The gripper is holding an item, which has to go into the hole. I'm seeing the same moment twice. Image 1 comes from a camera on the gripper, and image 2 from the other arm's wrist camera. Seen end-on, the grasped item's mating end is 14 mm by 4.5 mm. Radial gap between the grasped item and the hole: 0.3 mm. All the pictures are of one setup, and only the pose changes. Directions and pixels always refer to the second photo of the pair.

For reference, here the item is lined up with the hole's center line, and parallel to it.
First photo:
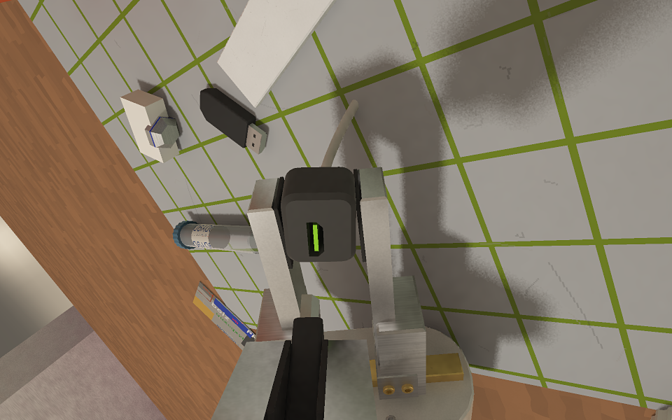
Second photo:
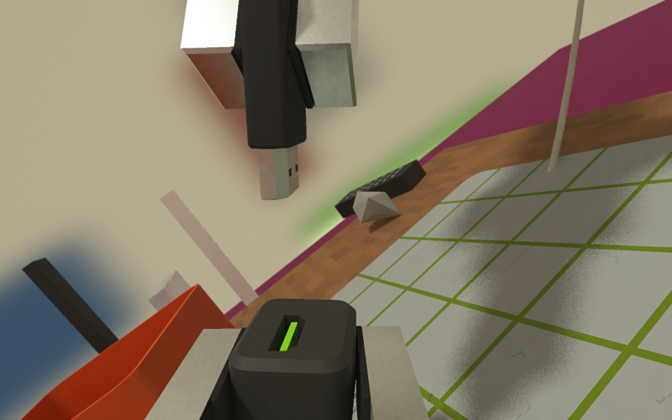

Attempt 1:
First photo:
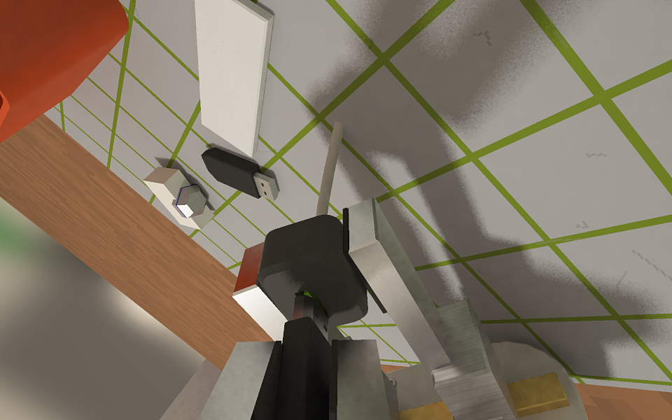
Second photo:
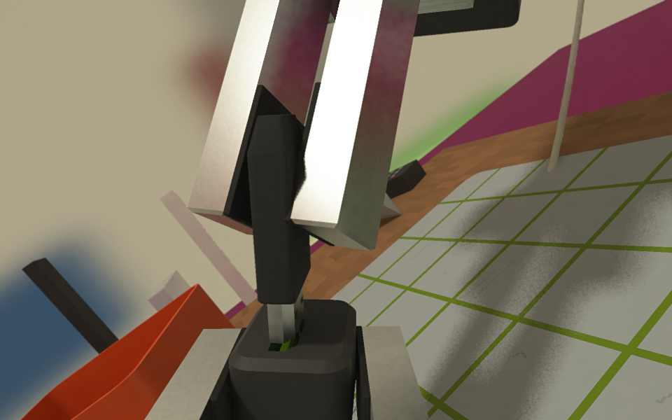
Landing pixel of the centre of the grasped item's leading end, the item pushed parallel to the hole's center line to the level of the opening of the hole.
(289, 331)

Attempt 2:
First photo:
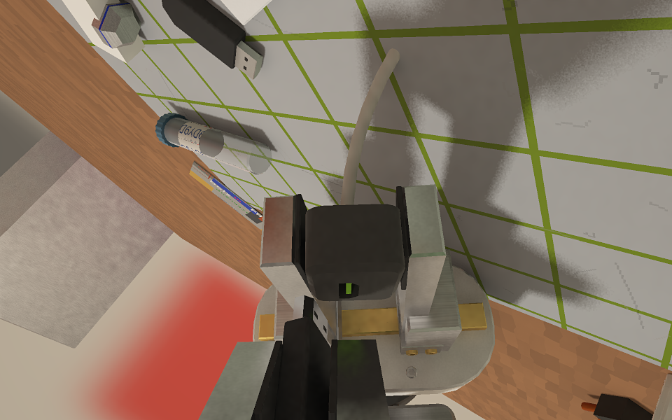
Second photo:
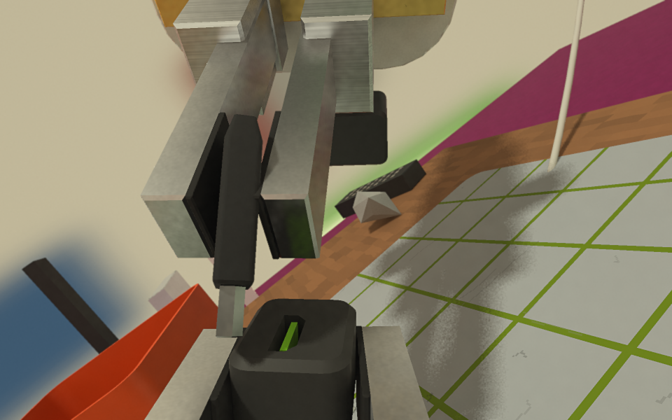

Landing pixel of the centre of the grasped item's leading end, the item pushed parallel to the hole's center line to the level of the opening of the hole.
(230, 350)
